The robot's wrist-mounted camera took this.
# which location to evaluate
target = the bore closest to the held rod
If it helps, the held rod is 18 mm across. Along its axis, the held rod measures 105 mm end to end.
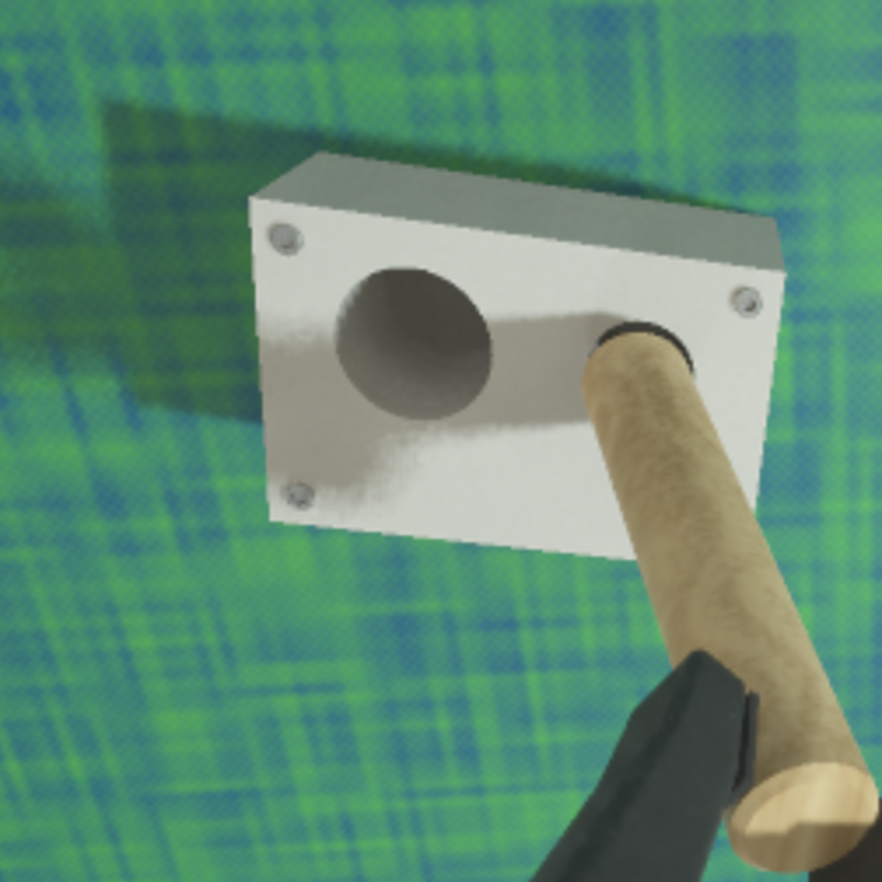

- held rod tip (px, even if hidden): [633, 378]
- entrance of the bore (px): [640, 375]
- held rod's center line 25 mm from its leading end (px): [664, 458]
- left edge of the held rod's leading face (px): [588, 375]
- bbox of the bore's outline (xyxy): [586, 320, 694, 427]
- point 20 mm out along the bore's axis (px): [634, 412]
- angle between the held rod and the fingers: 22°
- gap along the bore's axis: 4 mm
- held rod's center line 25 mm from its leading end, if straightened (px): [625, 428]
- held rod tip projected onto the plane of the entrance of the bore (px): [635, 370]
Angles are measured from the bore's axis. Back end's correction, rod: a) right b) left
b
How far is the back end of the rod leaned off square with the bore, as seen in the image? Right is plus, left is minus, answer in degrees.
15°
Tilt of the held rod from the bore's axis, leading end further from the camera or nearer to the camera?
nearer
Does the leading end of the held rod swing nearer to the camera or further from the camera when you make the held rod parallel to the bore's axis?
further
